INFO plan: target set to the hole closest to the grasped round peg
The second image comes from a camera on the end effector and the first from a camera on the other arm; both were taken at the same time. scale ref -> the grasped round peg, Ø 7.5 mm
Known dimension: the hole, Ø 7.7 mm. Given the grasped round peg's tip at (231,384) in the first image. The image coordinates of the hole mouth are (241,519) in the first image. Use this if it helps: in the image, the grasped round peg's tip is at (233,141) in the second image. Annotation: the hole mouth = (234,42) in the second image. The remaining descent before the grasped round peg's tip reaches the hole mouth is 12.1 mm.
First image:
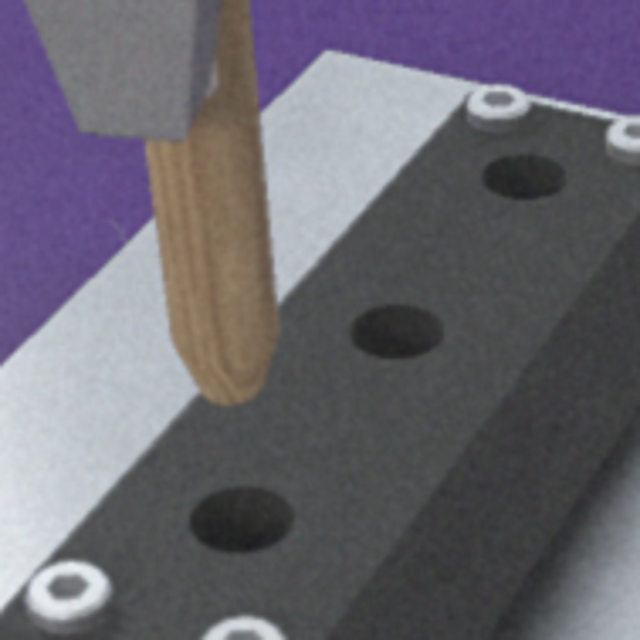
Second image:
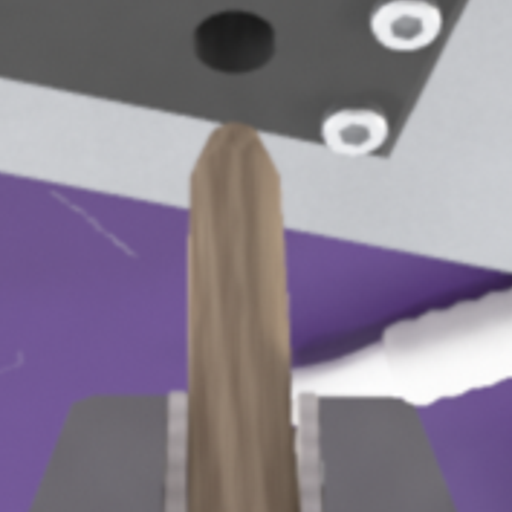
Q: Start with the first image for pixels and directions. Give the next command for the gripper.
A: It's lined up and straight, so slide it straight in.
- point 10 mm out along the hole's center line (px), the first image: (233,409)
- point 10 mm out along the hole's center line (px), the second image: (234,122)
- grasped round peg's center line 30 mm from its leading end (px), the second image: (242,464)
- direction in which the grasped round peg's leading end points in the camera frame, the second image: [-0.02, -0.64, 0.77]
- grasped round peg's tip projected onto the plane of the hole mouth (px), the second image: (234,42)
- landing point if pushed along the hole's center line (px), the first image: (241,519)
